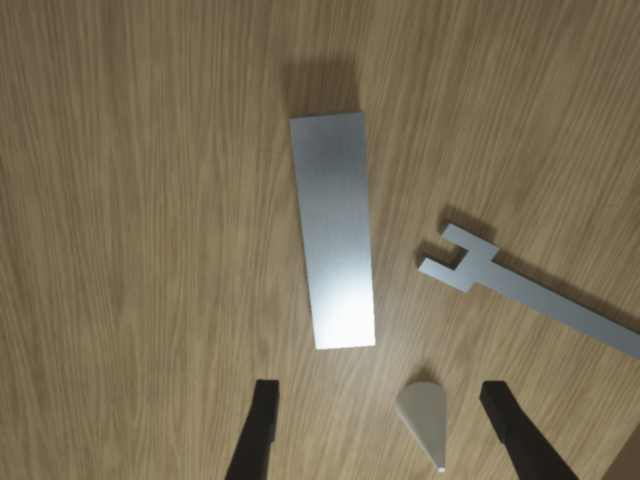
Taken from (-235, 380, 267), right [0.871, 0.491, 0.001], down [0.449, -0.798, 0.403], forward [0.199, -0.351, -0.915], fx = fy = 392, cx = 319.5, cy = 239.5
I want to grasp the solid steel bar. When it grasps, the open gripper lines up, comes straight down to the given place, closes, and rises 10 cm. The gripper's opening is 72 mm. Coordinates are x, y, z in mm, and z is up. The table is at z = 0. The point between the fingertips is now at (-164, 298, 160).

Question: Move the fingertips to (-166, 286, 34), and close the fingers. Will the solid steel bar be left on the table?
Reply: Yes.

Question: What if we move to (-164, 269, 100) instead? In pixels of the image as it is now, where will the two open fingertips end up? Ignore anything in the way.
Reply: (264, 339) and (401, 340)

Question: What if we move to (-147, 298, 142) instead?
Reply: (321, 370) and (496, 371)
